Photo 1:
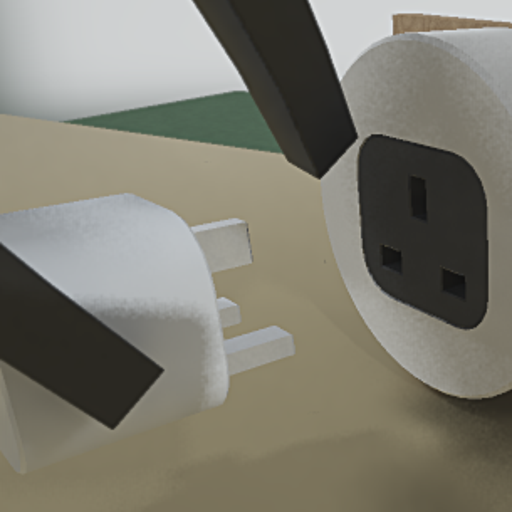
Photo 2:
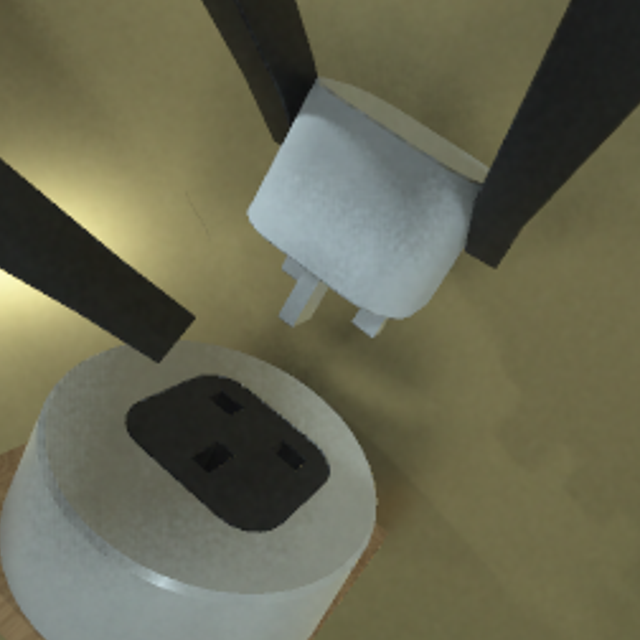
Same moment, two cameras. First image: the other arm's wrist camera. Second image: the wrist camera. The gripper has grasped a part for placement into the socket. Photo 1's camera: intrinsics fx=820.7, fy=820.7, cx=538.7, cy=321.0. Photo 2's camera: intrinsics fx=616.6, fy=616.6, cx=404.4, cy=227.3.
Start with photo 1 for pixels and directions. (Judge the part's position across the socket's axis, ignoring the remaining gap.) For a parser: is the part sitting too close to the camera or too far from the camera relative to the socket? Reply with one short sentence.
It is too far from the camera.
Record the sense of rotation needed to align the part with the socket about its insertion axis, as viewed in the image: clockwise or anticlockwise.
clockwise
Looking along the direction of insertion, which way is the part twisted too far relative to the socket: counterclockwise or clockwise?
counterclockwise
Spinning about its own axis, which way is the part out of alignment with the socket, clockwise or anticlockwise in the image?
It's out anticlockwise.
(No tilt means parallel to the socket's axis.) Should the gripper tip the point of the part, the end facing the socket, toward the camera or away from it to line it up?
Away from it
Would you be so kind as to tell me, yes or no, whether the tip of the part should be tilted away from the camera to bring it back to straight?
Yes
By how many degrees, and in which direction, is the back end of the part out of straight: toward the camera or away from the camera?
2°, away from the camera
